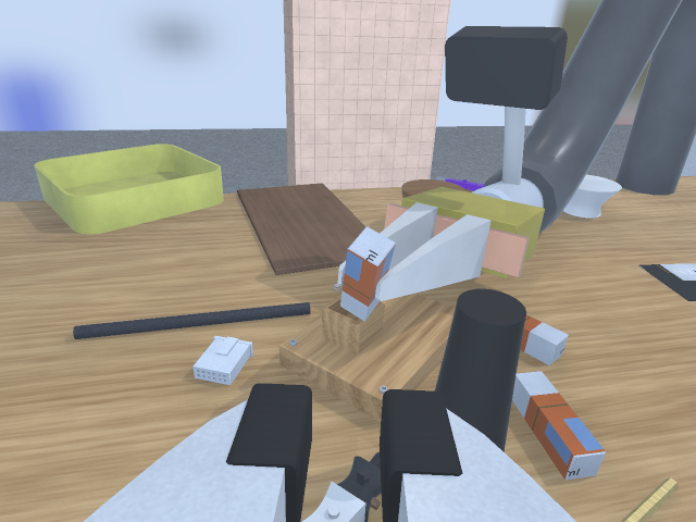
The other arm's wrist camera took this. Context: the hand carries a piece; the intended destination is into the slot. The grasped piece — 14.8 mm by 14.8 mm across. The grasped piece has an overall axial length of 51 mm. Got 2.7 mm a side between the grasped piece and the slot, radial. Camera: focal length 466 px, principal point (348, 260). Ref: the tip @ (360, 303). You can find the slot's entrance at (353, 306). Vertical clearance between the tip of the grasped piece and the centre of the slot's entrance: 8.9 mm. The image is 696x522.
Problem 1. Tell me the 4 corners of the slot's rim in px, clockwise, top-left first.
(327, 307), (349, 292), (379, 305), (358, 321)
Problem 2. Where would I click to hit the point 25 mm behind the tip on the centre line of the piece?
(365, 278)
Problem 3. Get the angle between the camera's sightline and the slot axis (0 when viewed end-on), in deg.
57°
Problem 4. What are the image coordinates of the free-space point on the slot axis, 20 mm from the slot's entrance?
(355, 273)
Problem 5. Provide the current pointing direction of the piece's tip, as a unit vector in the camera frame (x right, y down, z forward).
[-0.08, 0.55, 0.83]
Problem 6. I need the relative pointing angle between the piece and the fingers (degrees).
117°
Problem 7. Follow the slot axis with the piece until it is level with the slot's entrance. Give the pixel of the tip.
(359, 318)
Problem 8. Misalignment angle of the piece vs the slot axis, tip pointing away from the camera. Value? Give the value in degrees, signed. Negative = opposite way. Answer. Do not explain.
+29
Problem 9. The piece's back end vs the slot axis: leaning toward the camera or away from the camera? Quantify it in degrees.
toward, 29°
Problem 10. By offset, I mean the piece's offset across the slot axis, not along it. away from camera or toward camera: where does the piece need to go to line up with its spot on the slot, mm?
away from camera, 11 mm
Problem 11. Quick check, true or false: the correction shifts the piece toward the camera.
False
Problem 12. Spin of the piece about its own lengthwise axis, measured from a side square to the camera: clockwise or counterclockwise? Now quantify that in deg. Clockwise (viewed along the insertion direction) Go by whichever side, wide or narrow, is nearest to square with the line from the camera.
clockwise, 23°
